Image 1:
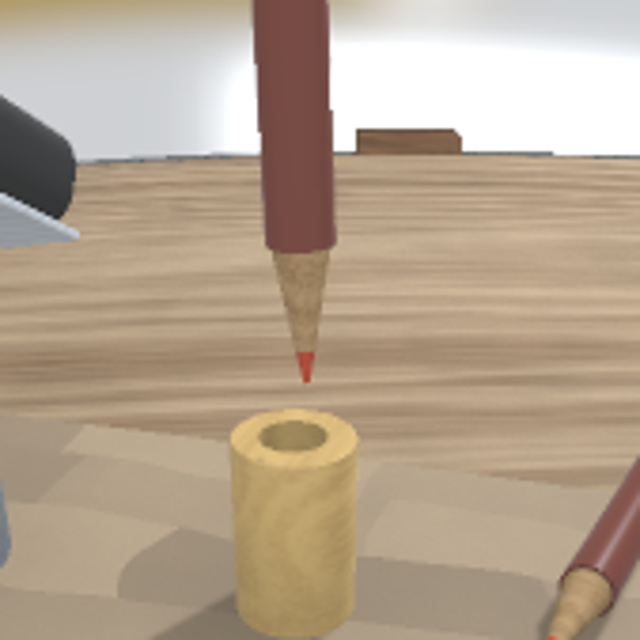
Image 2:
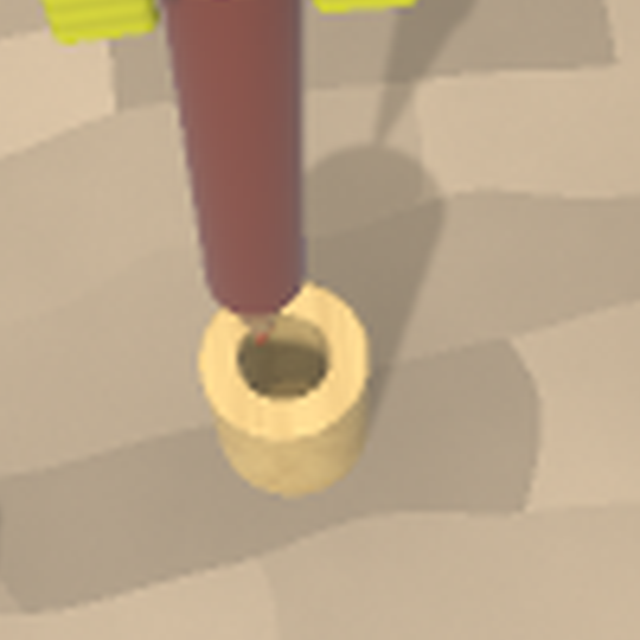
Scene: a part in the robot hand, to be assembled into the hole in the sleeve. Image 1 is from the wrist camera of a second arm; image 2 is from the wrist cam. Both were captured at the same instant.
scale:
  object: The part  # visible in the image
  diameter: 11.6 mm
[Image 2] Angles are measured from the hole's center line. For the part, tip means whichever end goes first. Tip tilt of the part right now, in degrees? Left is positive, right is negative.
+2°

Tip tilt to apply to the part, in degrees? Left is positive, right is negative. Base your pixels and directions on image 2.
-2°

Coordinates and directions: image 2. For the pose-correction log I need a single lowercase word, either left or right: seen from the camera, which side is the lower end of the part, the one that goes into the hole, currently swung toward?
left

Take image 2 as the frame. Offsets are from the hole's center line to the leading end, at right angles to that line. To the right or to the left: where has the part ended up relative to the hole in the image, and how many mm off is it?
To the left, 3 mm

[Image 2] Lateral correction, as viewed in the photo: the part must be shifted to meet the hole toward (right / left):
Right

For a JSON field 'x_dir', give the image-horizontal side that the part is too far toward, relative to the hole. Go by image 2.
left
